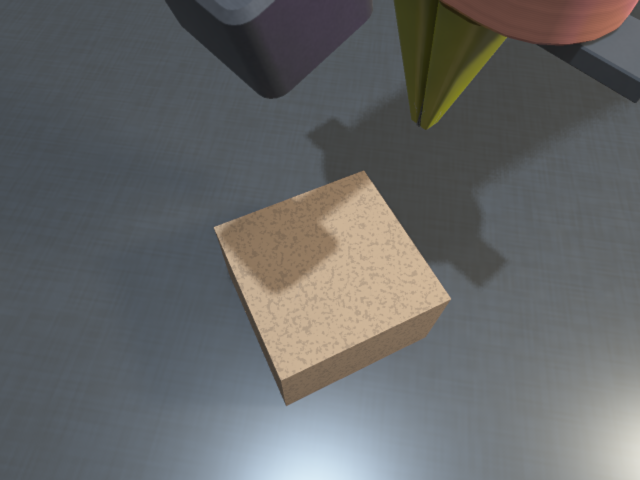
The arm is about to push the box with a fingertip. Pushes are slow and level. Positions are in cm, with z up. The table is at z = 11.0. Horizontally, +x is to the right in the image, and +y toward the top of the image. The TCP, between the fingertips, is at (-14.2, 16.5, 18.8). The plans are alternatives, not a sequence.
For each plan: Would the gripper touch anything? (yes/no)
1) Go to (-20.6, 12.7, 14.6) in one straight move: yes
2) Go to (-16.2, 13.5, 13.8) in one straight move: yes
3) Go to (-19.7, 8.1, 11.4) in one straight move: yes
